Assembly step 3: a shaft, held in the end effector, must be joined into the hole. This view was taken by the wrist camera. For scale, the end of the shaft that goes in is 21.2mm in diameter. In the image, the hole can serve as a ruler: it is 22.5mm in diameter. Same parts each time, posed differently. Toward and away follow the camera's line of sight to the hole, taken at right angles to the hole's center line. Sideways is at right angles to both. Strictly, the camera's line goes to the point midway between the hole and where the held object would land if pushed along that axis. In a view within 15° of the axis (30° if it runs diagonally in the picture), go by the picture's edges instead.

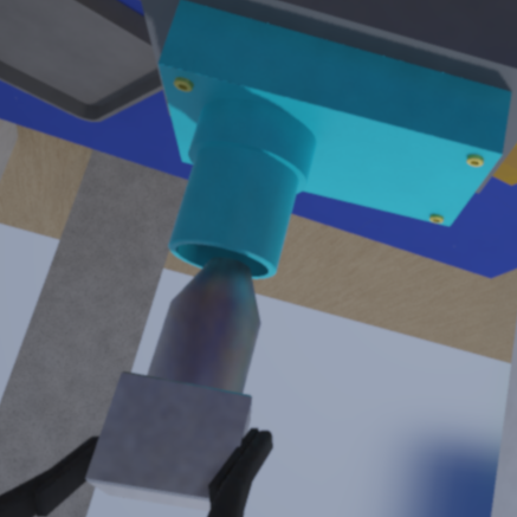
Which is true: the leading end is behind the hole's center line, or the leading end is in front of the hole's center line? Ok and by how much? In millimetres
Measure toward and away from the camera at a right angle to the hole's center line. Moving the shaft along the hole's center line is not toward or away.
0.0 mm
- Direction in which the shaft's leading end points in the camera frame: [0.13, -0.89, 0.44]

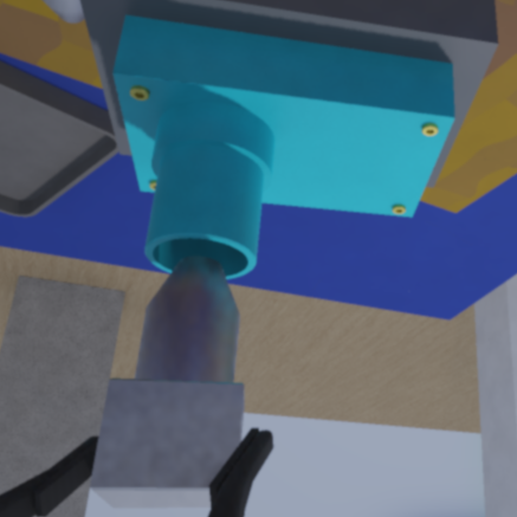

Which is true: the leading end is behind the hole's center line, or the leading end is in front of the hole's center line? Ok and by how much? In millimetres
0.0 mm
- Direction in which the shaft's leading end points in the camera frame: [-0.03, -0.90, 0.44]

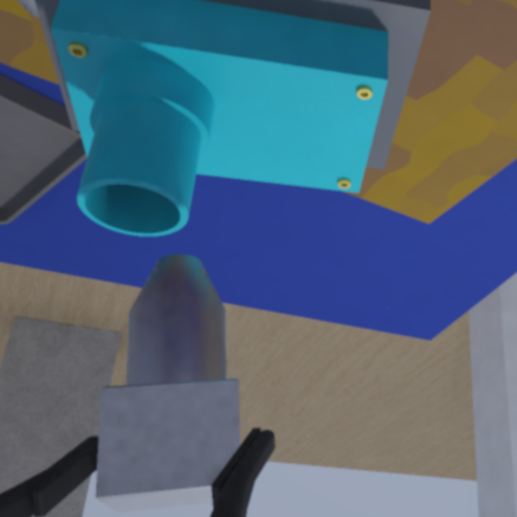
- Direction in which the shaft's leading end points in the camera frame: [-0.13, -0.91, 0.39]

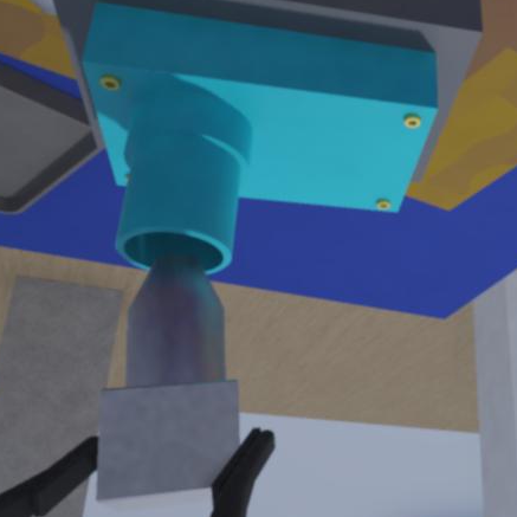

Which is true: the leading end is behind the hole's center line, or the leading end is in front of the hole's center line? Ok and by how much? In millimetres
Behind, 2.1 mm
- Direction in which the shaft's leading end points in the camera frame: [-0.13, -0.92, 0.36]

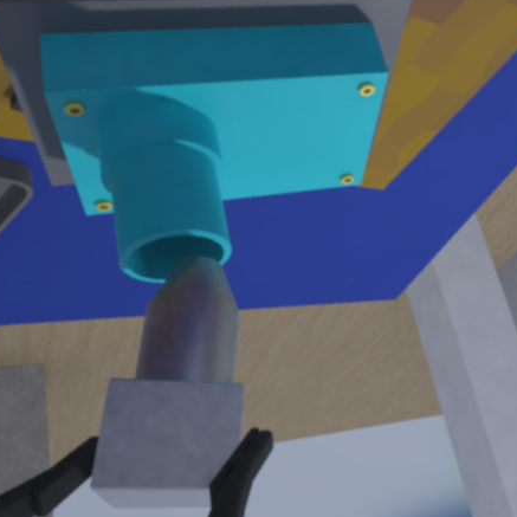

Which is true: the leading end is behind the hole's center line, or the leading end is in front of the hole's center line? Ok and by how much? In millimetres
In front, 1.6 mm
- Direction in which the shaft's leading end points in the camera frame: [-0.03, -0.90, 0.44]

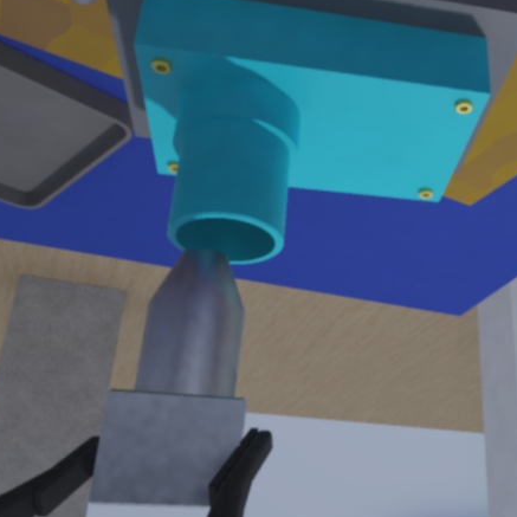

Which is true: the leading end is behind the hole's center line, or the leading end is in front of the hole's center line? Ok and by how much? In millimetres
Behind, 3.2 mm
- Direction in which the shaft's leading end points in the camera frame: [0.06, -0.96, 0.26]

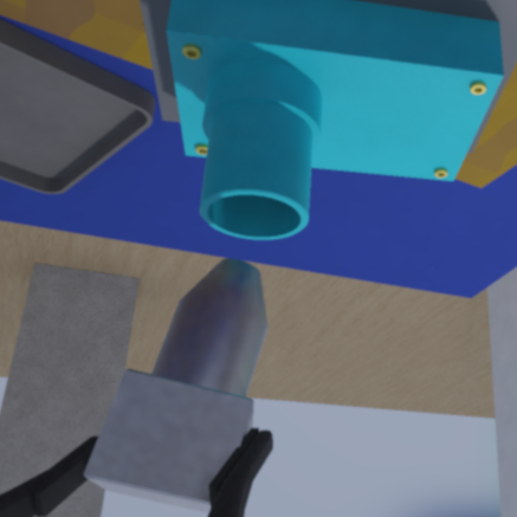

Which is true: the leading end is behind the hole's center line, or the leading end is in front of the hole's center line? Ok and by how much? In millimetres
Behind, 4.7 mm
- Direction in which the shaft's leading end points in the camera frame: [0.18, -0.88, 0.44]

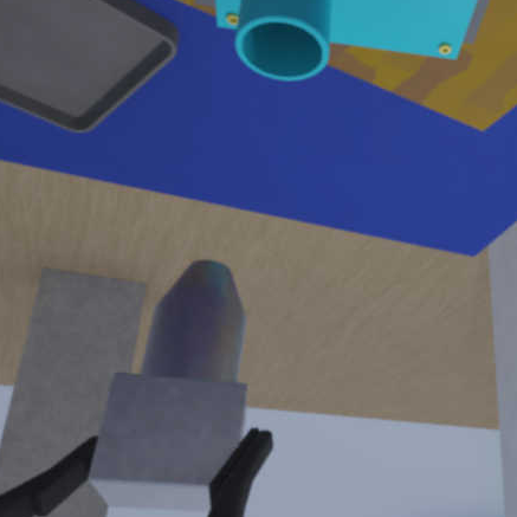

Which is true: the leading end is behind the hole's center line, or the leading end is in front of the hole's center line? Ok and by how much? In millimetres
Behind, 8.9 mm
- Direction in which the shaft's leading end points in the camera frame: [0.00, -0.87, 0.50]
